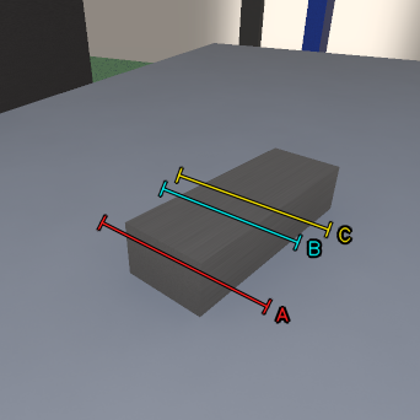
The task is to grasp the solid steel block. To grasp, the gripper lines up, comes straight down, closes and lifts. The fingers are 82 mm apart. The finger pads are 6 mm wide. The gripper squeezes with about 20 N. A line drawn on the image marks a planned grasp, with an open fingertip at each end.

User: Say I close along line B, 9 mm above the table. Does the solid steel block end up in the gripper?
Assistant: Yes.
